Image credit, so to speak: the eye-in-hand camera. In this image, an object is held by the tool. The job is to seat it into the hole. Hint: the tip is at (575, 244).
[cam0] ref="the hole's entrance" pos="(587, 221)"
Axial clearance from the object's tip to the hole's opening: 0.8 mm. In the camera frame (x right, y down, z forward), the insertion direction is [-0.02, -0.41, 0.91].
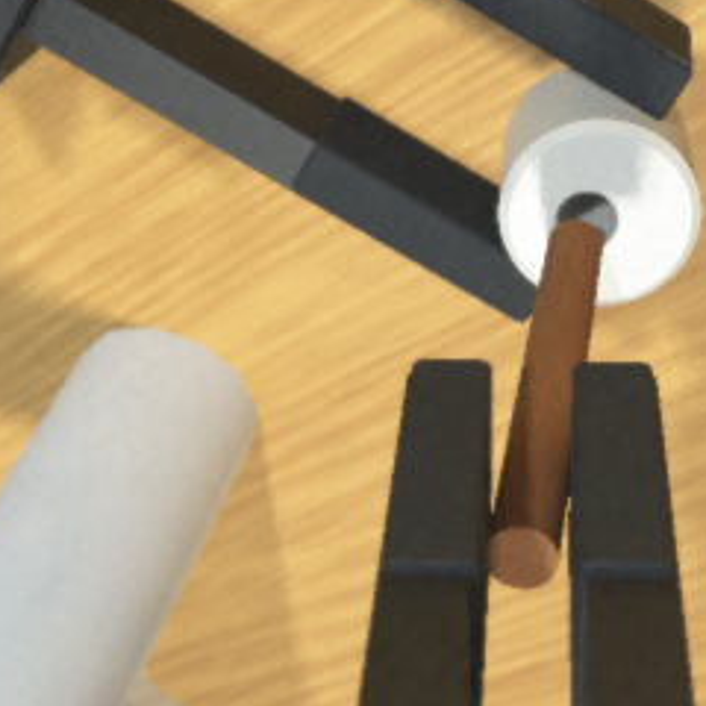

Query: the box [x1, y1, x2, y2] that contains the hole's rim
[557, 193, 618, 249]

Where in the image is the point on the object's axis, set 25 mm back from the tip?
(560, 332)

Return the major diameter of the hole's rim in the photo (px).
61

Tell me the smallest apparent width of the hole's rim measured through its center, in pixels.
56

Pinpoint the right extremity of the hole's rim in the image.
(618, 220)

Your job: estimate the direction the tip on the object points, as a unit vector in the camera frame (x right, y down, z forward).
[0.07, -0.46, 0.89]

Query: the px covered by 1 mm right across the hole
7.1

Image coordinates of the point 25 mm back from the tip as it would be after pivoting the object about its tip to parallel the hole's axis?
(577, 323)

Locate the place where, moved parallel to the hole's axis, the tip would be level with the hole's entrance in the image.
(575, 242)

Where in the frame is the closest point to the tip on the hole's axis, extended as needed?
(587, 223)

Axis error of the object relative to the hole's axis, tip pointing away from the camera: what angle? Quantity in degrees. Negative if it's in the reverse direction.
-2.8

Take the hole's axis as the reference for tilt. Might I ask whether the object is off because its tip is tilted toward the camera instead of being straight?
Yes

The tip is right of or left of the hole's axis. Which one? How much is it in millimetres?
1.9 mm left

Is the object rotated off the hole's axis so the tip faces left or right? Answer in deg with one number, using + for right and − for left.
5.4

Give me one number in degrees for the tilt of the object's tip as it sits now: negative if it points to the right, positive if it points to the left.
-5.4°

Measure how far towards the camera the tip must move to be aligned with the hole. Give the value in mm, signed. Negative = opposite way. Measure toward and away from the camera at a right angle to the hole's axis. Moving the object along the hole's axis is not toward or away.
3.1

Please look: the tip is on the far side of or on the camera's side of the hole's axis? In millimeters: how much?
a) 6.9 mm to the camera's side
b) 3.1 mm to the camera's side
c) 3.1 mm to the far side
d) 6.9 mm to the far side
c
